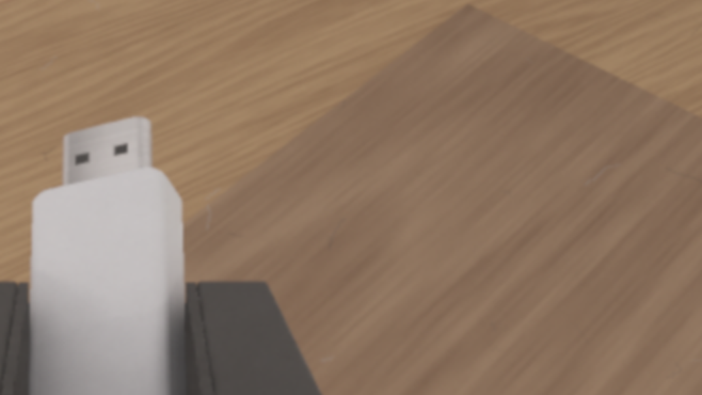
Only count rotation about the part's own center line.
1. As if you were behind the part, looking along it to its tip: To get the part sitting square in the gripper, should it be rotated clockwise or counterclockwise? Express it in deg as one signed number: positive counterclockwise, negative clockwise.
-22
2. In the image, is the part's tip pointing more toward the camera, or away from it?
away
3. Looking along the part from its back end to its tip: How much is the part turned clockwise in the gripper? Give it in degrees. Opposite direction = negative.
-22
